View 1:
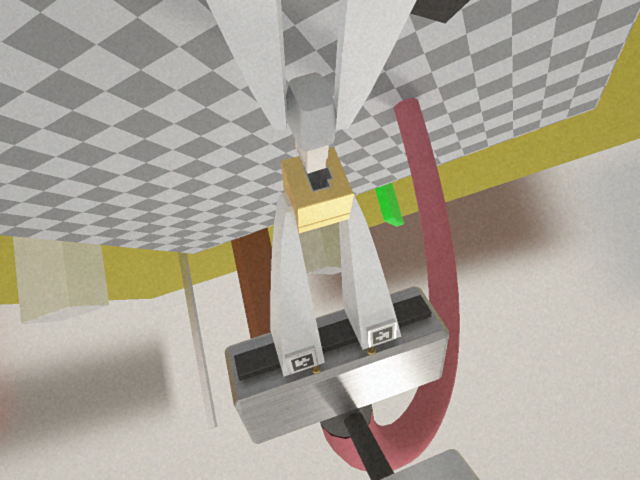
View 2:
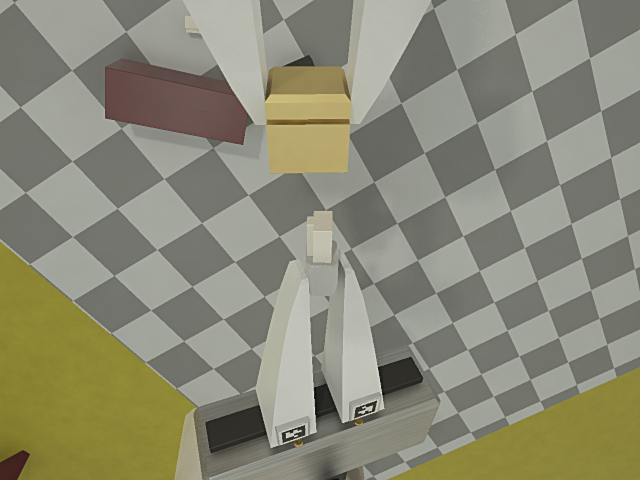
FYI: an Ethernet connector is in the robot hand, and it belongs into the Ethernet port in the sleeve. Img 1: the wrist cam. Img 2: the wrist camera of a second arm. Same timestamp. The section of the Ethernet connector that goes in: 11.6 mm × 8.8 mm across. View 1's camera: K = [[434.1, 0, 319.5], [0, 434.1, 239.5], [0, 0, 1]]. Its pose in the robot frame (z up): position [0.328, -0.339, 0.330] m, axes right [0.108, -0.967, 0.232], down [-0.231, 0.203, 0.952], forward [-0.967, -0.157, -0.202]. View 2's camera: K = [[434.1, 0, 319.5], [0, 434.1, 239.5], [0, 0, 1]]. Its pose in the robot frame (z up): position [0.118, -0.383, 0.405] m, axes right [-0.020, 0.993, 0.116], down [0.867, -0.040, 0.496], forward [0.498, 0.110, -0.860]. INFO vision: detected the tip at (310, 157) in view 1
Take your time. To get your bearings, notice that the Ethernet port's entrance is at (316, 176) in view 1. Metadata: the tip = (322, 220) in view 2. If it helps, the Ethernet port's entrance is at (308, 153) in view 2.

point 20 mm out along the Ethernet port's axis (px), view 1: (318, 146)
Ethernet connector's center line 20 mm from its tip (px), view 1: (310, 120)
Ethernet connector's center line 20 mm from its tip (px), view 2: (322, 261)
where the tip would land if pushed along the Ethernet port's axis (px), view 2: (323, 162)
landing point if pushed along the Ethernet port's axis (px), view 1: (309, 191)
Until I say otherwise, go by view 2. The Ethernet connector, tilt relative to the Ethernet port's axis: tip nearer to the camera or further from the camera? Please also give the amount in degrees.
0°
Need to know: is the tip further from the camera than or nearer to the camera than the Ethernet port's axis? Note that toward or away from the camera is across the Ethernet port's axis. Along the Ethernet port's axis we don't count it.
nearer
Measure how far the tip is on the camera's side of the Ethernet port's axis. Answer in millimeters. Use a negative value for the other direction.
+6
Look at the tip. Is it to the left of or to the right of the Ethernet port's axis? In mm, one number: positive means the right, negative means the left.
+5
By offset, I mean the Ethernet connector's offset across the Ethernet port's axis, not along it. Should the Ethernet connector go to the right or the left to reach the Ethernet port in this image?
The left
